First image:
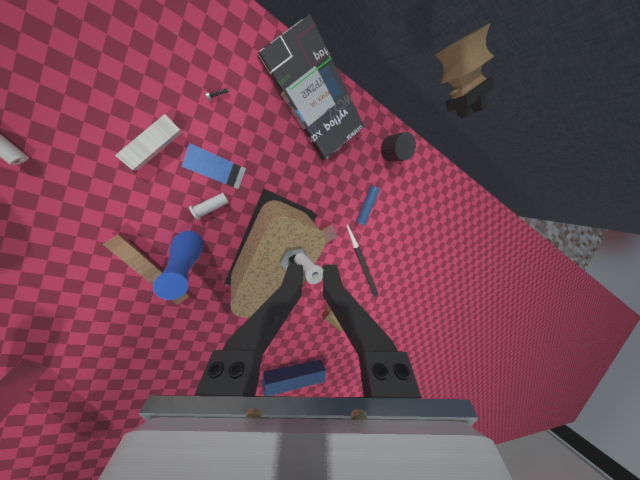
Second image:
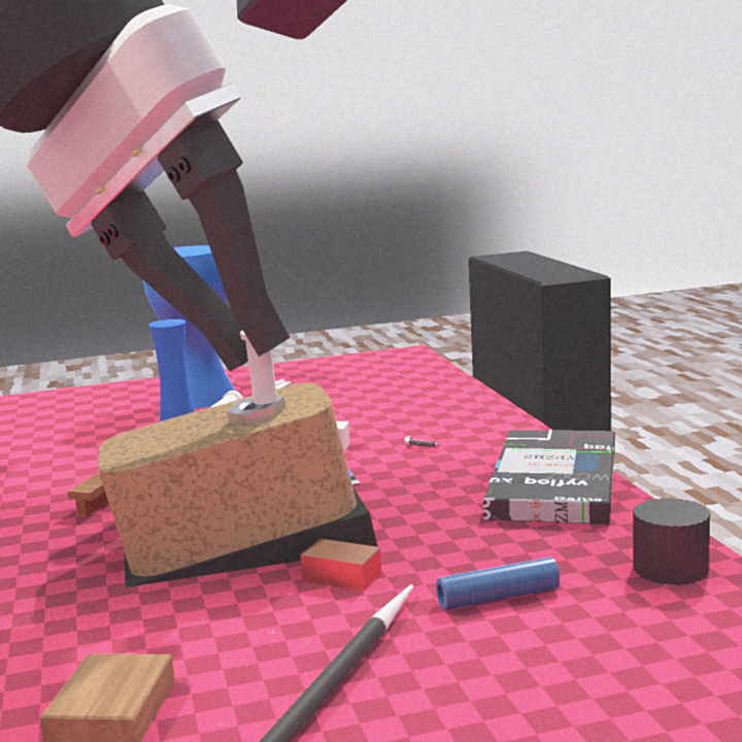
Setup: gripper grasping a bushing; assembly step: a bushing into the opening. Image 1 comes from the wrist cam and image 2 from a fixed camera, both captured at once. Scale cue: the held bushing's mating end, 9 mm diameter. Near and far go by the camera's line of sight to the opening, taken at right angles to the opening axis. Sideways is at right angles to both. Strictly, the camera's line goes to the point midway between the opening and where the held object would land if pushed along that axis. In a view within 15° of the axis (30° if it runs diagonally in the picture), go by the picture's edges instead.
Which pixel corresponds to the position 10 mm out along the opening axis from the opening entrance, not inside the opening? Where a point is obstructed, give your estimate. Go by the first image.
(298, 269)
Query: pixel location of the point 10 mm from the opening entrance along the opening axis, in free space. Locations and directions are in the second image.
(248, 379)
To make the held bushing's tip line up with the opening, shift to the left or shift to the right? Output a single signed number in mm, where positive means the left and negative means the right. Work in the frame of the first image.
4.3
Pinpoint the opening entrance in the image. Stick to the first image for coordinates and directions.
(295, 261)
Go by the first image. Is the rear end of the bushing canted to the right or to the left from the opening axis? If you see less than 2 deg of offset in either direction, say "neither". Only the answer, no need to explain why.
Right
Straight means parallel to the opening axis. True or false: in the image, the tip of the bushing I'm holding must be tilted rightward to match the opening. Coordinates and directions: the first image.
True
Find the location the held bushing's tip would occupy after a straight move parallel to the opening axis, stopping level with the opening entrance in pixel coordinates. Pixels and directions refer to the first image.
(300, 257)
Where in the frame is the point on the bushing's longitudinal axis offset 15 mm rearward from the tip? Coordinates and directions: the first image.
(308, 267)
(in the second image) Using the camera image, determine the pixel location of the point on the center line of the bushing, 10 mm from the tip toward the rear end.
(262, 374)
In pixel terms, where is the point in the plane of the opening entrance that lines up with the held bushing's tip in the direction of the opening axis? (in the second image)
(265, 402)
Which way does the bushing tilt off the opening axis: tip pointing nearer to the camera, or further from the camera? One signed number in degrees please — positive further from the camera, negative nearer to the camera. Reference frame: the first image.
4
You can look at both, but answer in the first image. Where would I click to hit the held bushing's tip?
(300, 258)
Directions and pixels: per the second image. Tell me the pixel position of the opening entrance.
(255, 403)
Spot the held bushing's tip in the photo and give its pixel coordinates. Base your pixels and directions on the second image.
(265, 400)
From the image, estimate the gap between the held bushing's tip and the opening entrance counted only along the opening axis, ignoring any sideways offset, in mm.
0.8
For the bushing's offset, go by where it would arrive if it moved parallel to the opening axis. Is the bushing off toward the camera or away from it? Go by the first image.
toward
